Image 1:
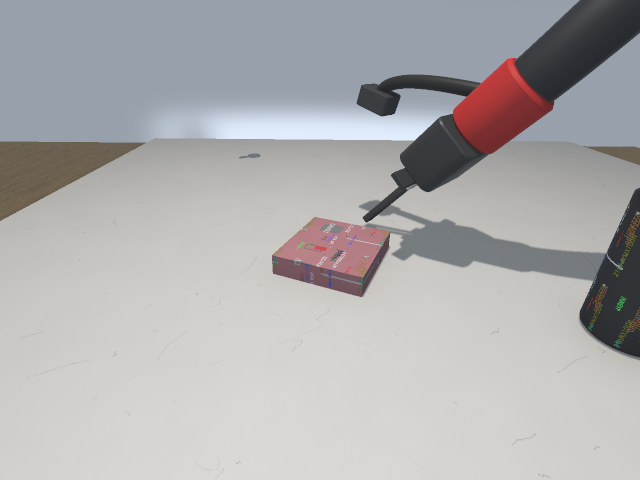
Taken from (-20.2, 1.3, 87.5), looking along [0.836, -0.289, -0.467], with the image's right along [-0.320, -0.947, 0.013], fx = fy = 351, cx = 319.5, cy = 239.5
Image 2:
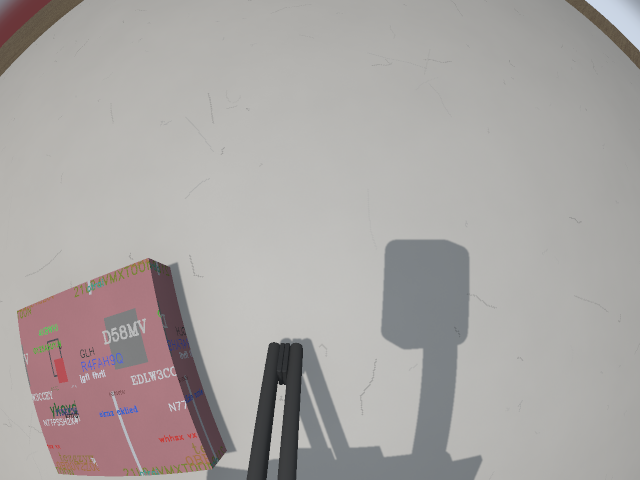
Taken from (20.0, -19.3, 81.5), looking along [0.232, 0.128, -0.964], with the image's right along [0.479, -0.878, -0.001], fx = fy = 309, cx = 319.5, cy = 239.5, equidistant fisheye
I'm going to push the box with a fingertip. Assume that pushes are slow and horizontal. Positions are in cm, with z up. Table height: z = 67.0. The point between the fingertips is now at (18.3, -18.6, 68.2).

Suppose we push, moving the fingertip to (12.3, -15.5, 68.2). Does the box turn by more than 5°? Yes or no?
Yes
